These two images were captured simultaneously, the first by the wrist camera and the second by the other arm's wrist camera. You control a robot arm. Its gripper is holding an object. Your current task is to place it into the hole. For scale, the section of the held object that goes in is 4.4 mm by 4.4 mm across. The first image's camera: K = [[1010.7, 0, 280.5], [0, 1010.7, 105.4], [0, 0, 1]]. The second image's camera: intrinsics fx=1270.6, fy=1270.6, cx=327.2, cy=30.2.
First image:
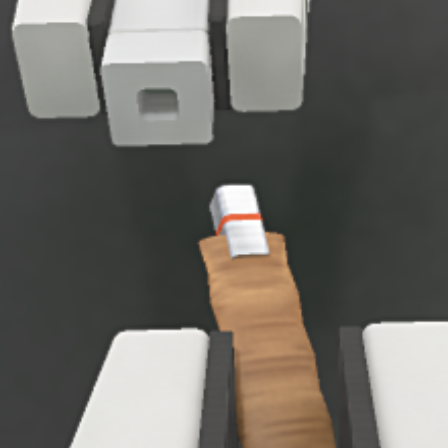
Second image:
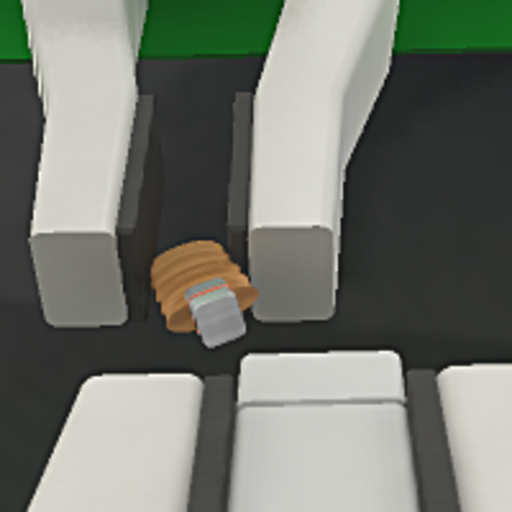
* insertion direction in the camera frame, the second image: [0.02, 0.28, -0.96]
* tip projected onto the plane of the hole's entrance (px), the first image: (234, 102)
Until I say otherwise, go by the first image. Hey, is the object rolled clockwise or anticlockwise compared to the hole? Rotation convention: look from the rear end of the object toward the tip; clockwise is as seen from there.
clockwise
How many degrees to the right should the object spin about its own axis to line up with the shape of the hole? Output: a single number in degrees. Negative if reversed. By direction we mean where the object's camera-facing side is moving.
-15
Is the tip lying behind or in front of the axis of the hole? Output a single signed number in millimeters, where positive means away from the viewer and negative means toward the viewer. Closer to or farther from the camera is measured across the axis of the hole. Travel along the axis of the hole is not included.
-1
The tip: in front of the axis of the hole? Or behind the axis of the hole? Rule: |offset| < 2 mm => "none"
none
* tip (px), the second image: (220, 321)
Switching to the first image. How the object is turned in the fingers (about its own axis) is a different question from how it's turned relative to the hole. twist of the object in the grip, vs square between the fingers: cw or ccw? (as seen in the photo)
cw
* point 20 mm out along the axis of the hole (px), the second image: (319, 304)
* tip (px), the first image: (231, 195)
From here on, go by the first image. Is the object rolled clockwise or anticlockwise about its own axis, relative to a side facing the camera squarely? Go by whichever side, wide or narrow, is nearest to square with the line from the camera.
clockwise
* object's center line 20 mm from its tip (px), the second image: (197, 282)
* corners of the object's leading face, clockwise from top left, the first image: (217, 185), (255, 184), (245, 205), (208, 207)
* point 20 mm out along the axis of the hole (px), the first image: (144, 214)
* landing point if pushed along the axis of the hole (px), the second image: (206, 426)
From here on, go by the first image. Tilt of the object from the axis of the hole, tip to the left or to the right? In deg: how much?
14° left
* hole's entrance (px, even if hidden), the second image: (322, 422)
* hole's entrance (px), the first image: (158, 104)
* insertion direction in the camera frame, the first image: [-0.02, -0.61, 0.80]
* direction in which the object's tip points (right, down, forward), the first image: [-0.22, -0.79, 0.58]
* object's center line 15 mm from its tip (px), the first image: (259, 317)
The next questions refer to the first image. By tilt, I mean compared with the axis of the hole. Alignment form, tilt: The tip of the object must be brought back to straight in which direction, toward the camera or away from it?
The tip must be brought back 15° away from the camera.
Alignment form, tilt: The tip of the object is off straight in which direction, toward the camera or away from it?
The tip is off straight by 15° toward the camera.
